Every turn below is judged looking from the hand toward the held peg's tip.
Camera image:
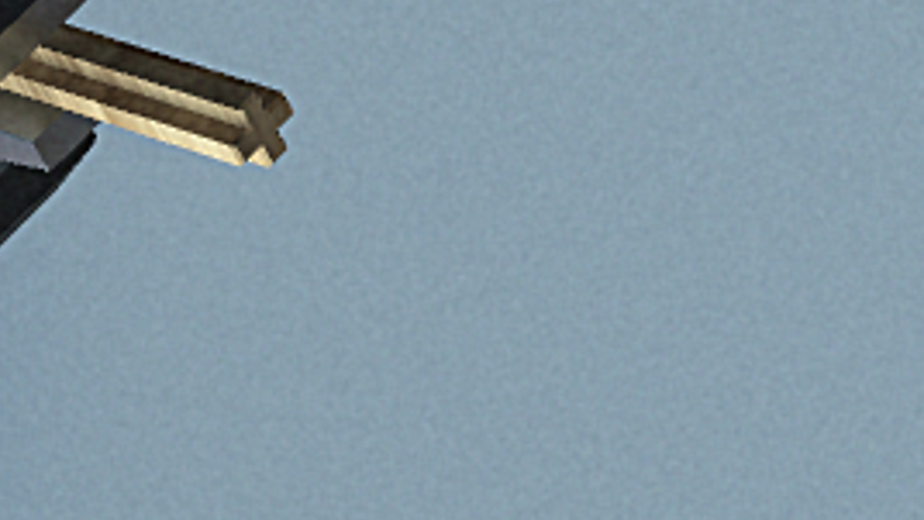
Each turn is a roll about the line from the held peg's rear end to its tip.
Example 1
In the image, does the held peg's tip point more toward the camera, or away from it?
Toward
